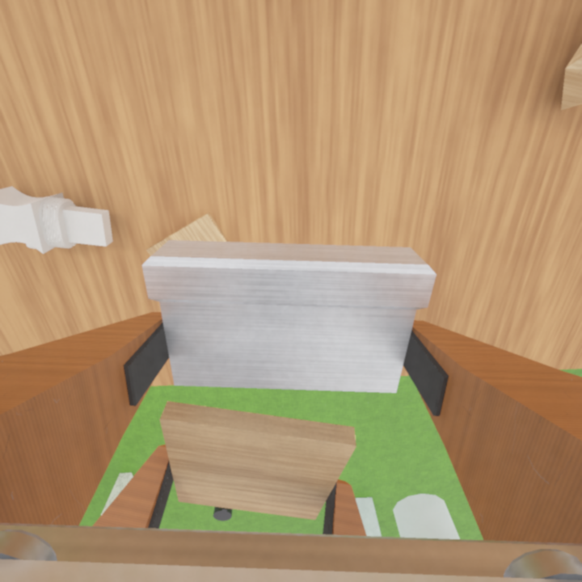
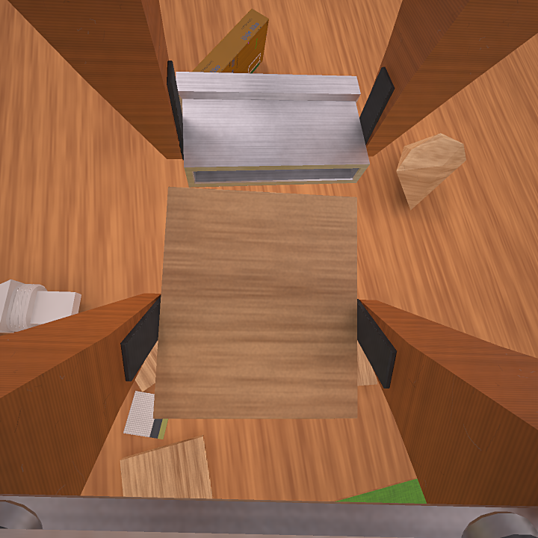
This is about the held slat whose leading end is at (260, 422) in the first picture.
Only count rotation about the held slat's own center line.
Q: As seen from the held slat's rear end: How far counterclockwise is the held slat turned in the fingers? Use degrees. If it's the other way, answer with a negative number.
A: -4
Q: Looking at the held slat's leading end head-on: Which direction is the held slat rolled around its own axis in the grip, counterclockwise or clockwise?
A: Counterclockwise
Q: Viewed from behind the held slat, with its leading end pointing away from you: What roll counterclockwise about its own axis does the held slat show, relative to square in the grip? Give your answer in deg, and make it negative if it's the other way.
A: -4
